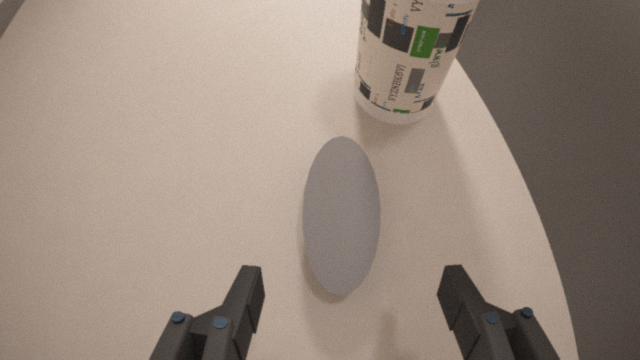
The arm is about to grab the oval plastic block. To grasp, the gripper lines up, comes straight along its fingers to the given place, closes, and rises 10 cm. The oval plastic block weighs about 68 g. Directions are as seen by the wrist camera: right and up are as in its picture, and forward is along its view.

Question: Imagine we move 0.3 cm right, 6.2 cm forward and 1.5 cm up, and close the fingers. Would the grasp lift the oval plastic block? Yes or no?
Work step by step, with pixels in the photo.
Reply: Open fingertips: (286, 223) and (408, 223)
Their height above the table: 1.8 cm
Way in: clear.
The fingers overlap it by 1.3 cm from their tips.
Width at the pads: 4.5 cm
Once gripped, the pads press on it about 5° from head-on.
Weight: about 68 g
Center of mass: (341, 214)
The pads can hold that.
Answer: Yes
